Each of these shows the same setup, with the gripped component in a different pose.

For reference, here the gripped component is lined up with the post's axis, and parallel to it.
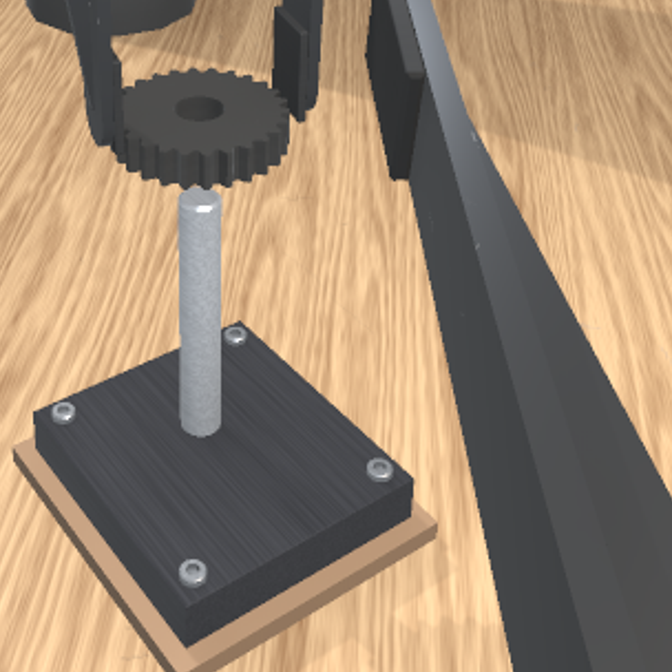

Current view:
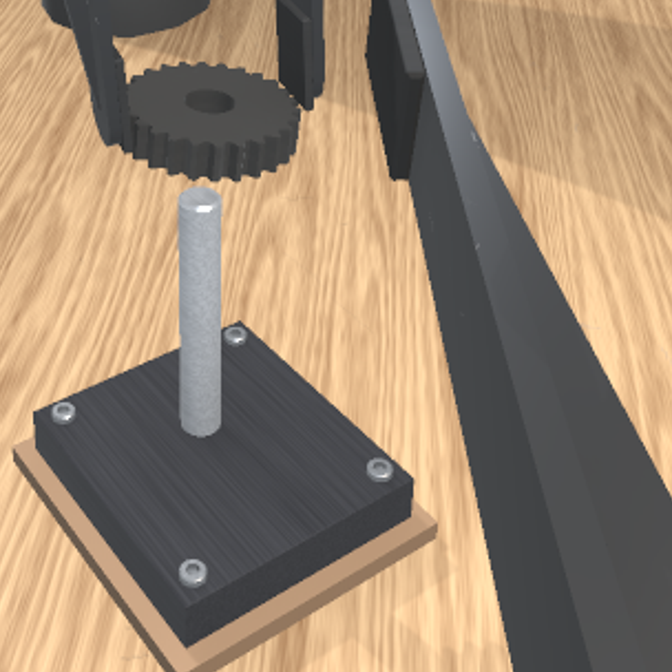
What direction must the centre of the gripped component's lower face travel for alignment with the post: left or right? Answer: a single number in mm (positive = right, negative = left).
-1.5
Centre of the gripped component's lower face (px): (206, 135)

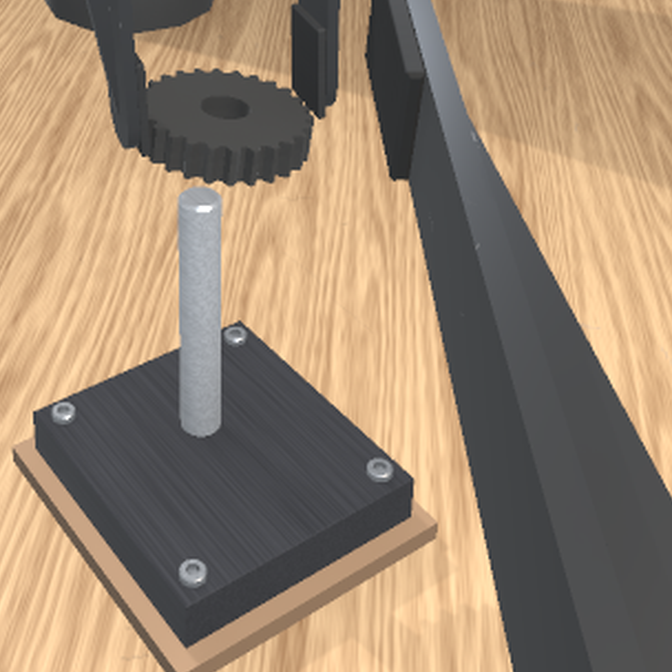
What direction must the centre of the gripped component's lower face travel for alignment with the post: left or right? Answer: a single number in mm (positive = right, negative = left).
-4.6
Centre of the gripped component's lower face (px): (221, 140)

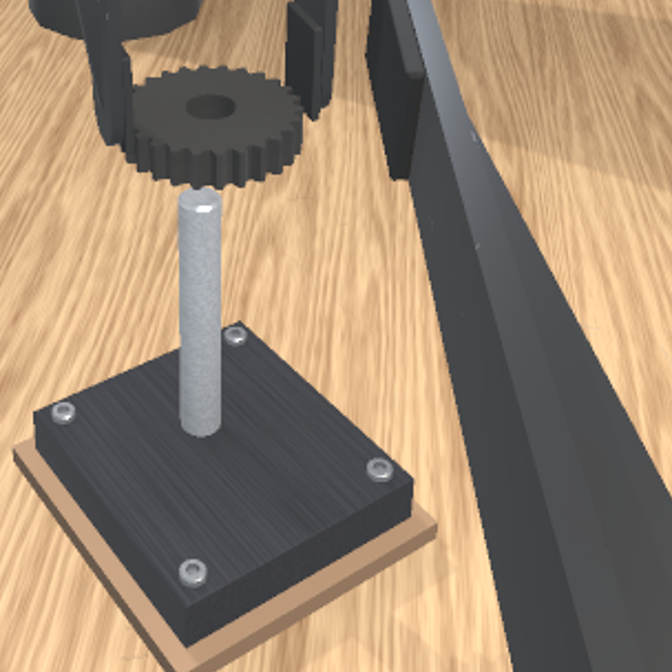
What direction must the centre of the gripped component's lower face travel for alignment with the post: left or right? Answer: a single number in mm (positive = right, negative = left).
-2.3
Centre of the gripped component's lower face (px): (210, 140)

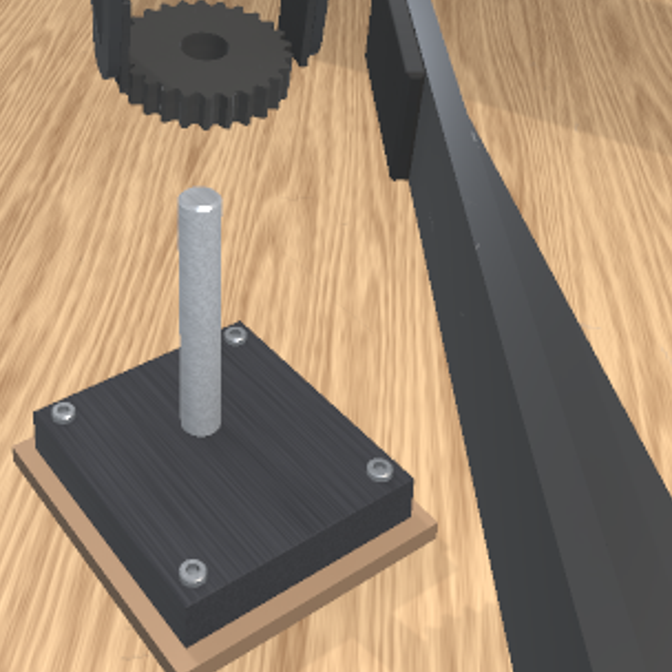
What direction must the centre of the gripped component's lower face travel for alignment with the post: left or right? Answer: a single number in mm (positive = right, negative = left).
-0.6
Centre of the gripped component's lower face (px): (202, 76)

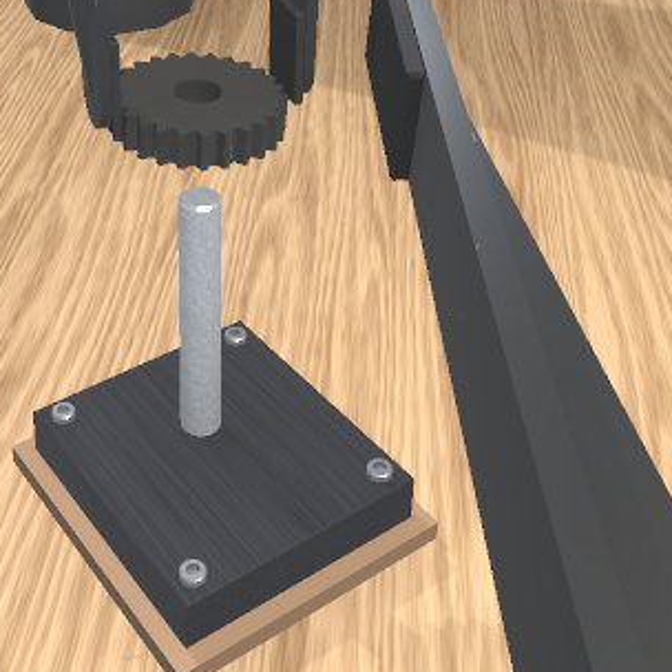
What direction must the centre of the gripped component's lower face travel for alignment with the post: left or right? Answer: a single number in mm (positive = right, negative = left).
0.7
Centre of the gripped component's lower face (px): (196, 124)

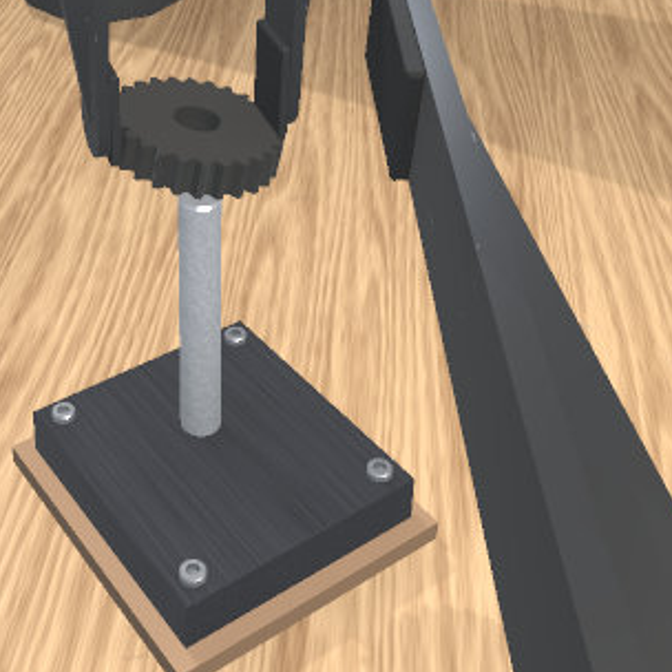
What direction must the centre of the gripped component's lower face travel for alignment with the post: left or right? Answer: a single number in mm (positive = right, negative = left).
1.9
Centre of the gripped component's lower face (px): (190, 151)

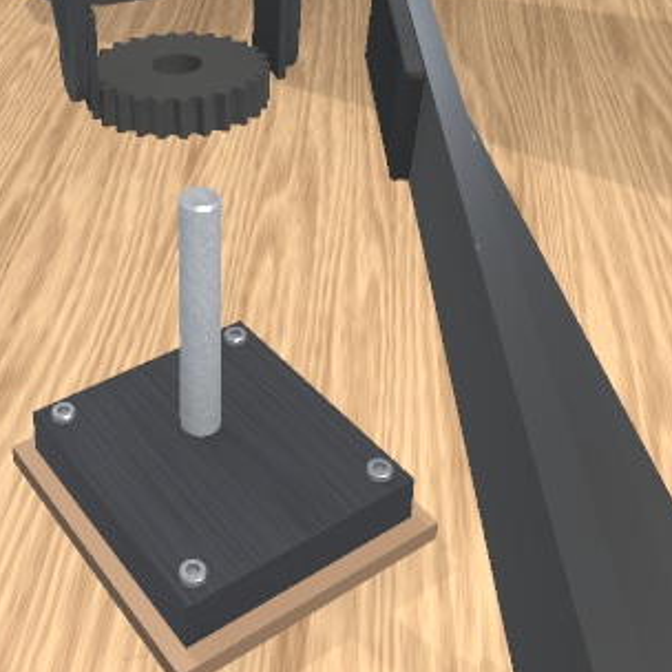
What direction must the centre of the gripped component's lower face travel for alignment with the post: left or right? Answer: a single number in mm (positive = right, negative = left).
4.4
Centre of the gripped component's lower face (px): (178, 99)
